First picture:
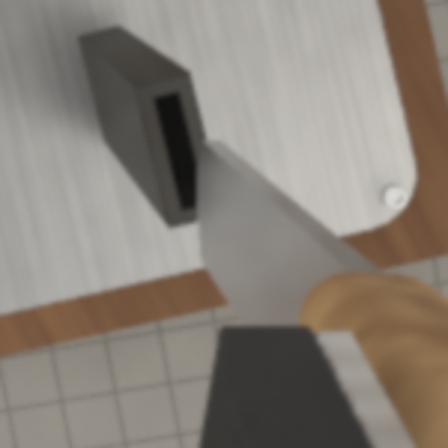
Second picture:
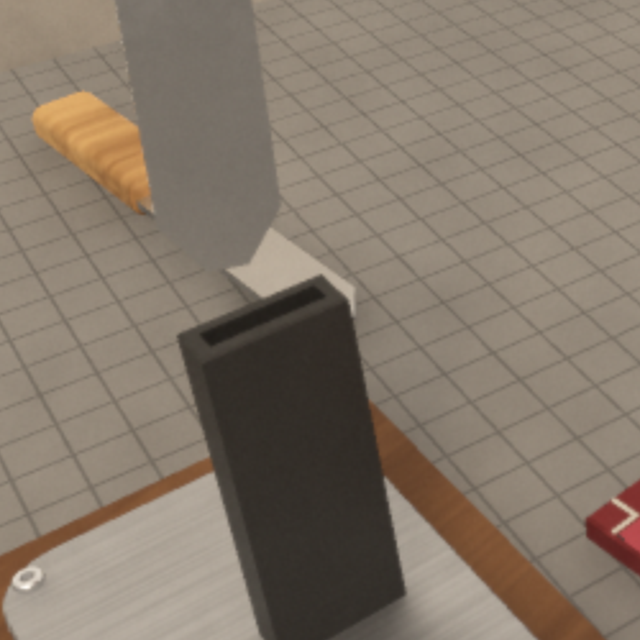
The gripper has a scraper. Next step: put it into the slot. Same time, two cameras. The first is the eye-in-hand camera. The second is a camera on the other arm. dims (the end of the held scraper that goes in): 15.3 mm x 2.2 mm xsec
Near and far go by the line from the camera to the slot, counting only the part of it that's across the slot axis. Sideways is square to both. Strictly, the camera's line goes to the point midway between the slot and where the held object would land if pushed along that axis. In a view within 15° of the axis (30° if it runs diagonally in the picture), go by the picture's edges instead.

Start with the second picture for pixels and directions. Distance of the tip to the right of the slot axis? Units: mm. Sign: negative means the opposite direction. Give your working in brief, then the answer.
Tip at (227, 266), slot at (263, 315)
Gap along the axis ≈ 9.7 mm
Pushed straight in, it lands at (242, 324)
Its miss has a component of 23.1 px to the left
Scale that way ≈ 7.77 px/mm
Offset = 23.1 / 7.77 = 3.0 mm
Final answer: -3.0

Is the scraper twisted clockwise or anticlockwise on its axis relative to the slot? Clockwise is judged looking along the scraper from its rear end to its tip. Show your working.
Across its tip, its midline runs from (207, 270) to (248, 262)
Matched to the slot, that would run from (208, 272) to (247, 260)
So it's rolled about 15° clockwise
Final answer: Clockwise

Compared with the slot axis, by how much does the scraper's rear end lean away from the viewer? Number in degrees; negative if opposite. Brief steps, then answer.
If it were straight, the scraper would be seen about 57° from end-on
It's seen about 62° from end-on
Its rear end leans 62 - 57 = 5° away from the viewer, so its tip points toward the viewer
Final answer: +5

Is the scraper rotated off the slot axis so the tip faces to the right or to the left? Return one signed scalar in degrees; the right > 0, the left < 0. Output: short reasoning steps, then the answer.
Tip at (227, 266)
30 mm back along its center line: (193, 56)
If it were straight, that would be at (178, 67)
The difference has a component of 16.3 px to the right
At about 8.68 px/mm, that's 16.3 / 8.68 = 1.9 mm
Its rear end leans asin(1.9 / 30) = 4° that way, so its tip points to the left
Final answer: -4

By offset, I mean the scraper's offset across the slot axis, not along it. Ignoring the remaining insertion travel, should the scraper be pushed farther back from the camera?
Yes.

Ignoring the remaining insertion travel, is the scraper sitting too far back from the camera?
No.
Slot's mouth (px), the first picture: (180, 151)
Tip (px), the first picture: (201, 189)
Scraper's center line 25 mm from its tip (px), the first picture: (235, 229)
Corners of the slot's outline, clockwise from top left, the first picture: (152, 97), (179, 91), (207, 205), (181, 211)
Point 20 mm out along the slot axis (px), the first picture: (215, 186)
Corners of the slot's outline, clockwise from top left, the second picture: (198, 333), (314, 284), (326, 296), (210, 346)
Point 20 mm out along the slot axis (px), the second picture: (235, 193)
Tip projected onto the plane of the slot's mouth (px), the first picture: (185, 172)

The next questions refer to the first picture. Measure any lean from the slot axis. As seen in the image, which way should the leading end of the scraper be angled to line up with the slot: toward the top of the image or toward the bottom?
top

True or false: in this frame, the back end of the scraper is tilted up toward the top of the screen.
True
